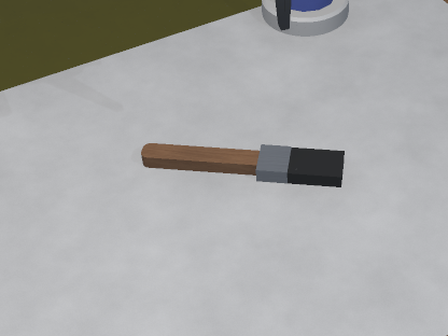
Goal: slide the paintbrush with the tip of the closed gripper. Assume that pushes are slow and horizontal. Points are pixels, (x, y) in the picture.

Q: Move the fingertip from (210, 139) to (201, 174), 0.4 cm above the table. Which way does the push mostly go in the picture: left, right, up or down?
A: down

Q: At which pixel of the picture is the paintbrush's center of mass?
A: (254, 162)

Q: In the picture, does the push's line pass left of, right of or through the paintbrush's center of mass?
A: Left of it

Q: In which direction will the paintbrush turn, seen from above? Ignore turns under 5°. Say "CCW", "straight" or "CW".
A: CCW
